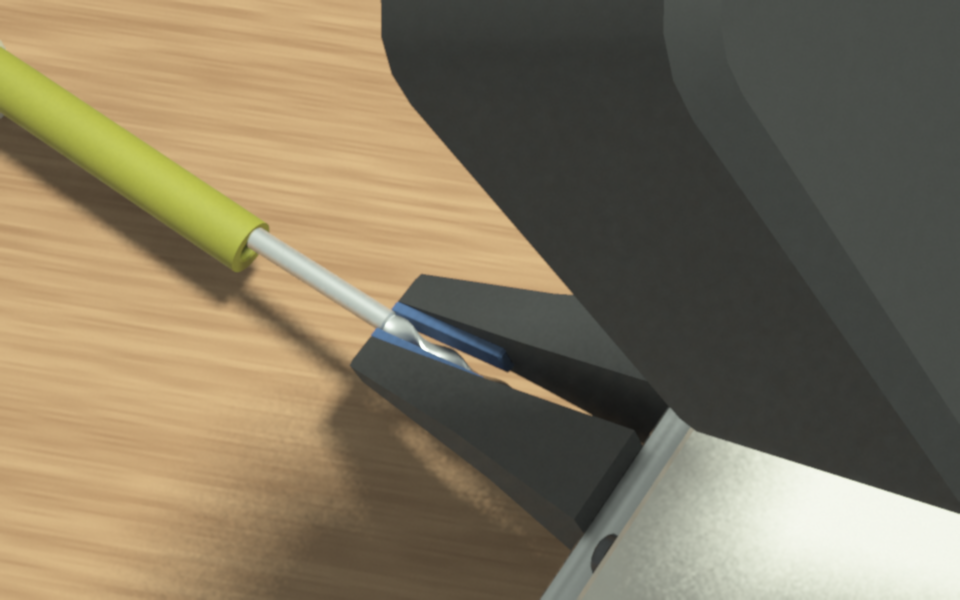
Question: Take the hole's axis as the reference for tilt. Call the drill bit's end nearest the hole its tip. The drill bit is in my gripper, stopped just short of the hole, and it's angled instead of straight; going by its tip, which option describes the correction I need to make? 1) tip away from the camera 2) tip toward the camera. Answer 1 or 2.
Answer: 2
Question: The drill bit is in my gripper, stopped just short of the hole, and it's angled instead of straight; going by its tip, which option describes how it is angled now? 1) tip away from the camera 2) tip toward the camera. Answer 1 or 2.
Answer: 1
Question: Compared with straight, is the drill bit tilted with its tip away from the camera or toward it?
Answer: It's tilted with its tip away from the camera.
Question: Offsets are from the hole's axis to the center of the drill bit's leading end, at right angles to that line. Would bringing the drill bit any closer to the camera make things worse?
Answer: Yes
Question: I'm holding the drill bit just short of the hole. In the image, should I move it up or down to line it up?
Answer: down
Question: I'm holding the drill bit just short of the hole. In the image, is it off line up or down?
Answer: up
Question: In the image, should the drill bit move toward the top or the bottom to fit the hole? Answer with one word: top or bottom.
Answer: bottom
